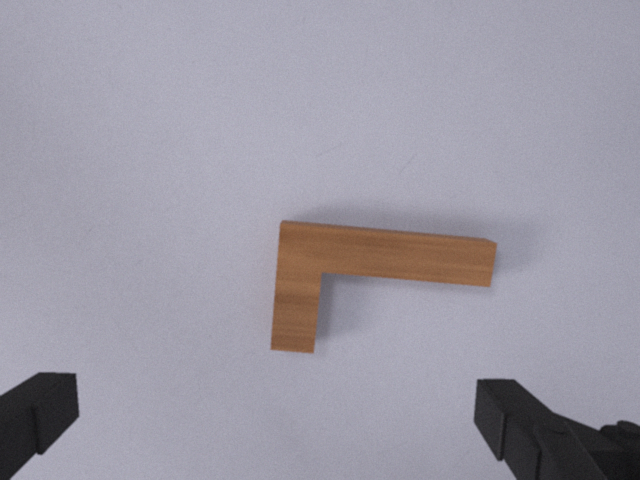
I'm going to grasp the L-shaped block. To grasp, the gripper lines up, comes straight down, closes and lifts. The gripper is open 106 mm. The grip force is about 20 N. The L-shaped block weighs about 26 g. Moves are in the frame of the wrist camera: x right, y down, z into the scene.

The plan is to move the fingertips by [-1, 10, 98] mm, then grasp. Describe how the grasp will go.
It's held firmly, and lifts cleanly.

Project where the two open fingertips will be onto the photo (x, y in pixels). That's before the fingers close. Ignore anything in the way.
[187, 343] and [400, 346]
